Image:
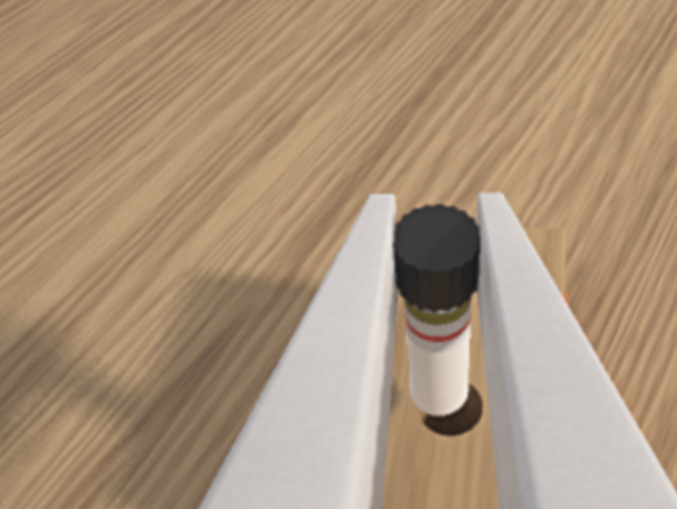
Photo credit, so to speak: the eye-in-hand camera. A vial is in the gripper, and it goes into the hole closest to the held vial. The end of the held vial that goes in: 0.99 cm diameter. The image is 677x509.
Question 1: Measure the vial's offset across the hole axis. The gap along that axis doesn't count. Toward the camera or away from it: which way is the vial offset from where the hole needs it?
Toward

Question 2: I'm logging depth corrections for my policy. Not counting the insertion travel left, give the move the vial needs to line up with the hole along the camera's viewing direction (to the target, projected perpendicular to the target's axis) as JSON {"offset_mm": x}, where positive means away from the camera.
{"offset_mm": 3.3}

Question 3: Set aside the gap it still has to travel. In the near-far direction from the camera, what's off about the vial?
It's too near the camera.

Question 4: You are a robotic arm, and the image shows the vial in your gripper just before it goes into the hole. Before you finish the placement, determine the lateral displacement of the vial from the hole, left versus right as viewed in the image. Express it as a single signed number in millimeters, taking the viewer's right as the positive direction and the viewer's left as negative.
-2.0 mm

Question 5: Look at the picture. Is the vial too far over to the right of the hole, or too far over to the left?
left

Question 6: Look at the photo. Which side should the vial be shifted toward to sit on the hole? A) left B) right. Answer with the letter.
B
